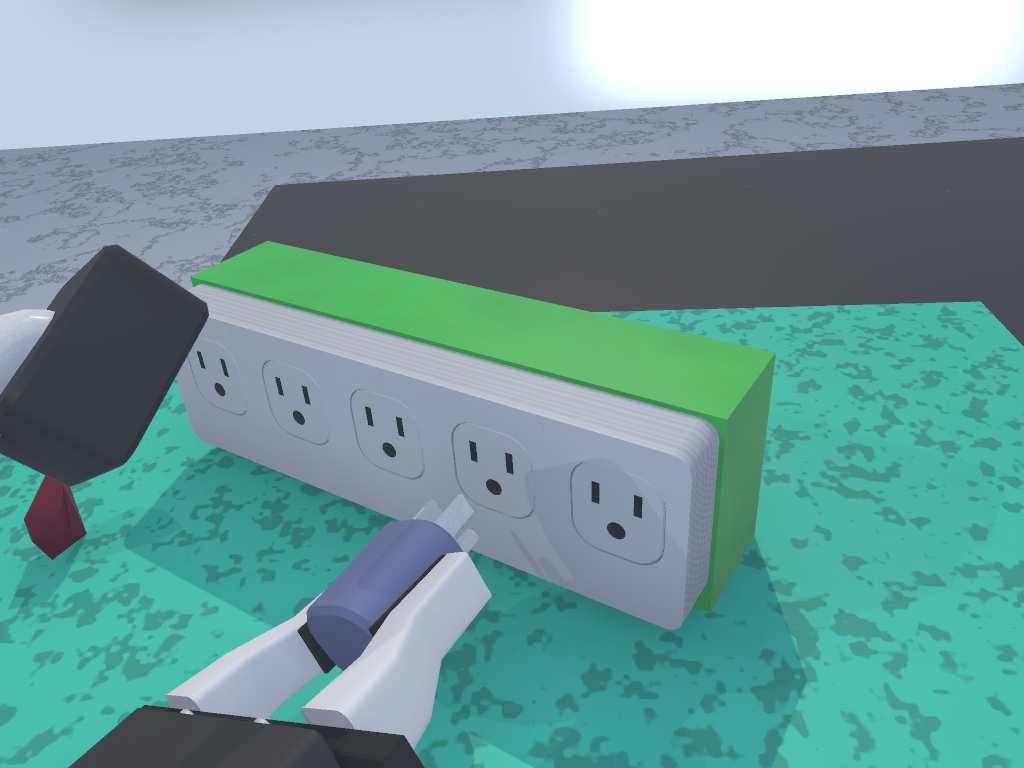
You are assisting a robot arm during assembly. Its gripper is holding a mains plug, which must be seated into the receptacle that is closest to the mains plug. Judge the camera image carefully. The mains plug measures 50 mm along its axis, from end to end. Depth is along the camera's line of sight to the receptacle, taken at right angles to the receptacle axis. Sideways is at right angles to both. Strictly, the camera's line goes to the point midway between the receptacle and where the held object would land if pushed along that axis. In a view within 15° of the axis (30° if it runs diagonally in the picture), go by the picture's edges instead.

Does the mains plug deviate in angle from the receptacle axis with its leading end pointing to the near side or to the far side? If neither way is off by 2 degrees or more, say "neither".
Near side

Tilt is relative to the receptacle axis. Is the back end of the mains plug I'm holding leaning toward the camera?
No.

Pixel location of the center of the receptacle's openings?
[492, 471]

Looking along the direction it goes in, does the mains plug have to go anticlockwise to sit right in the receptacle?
No

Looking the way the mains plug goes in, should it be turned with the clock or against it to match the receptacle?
With it

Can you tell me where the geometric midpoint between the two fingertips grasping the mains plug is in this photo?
[418, 579]

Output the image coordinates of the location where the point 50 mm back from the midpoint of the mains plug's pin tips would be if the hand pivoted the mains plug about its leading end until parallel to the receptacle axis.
[343, 635]

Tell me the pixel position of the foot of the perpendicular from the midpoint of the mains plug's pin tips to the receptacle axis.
[460, 501]

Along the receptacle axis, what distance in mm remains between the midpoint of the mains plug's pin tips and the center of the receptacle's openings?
16 mm

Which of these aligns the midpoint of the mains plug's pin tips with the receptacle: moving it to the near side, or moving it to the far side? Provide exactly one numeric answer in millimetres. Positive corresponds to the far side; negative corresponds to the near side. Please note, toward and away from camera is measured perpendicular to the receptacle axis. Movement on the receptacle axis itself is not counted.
-5

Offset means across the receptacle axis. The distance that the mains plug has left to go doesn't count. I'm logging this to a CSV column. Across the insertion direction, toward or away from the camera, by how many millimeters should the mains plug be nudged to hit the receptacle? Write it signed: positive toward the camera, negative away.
5

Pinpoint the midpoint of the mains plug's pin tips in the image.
[462, 518]

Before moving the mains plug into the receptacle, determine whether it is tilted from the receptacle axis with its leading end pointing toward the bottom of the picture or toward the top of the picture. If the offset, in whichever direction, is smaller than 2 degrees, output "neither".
Up

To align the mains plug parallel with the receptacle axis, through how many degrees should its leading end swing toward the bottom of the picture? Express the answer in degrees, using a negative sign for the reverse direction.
4

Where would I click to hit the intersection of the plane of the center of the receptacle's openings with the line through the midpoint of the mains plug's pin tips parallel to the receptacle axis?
[493, 487]

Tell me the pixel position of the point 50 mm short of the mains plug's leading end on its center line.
[351, 650]

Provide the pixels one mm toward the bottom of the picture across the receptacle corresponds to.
3.4

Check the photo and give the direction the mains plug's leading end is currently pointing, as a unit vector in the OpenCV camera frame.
[0.51, -0.55, 0.66]

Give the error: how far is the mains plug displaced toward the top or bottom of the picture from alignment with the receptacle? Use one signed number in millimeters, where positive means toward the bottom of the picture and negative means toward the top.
+4 mm
